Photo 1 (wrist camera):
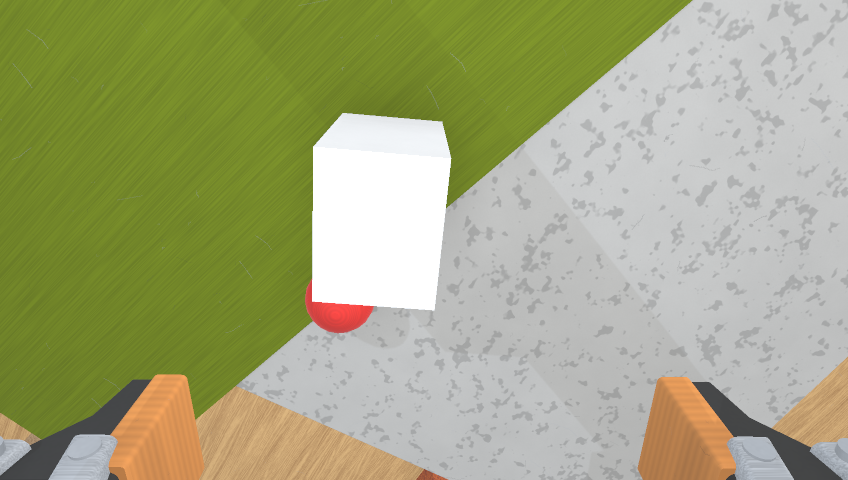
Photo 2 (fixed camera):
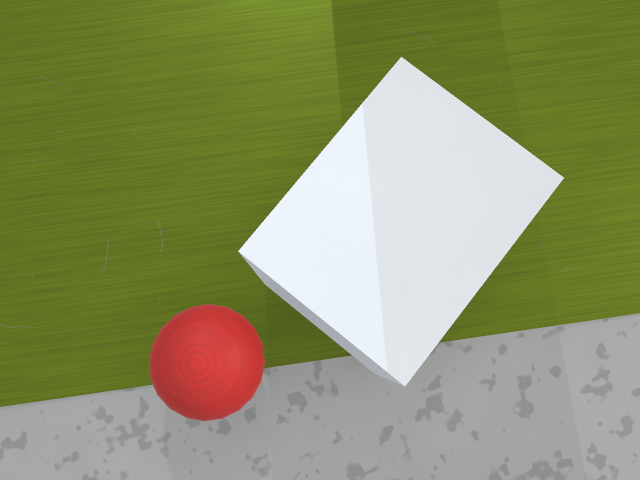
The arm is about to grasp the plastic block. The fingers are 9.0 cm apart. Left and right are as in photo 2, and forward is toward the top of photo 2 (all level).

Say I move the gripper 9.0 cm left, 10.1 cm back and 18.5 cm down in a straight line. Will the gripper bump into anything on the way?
No
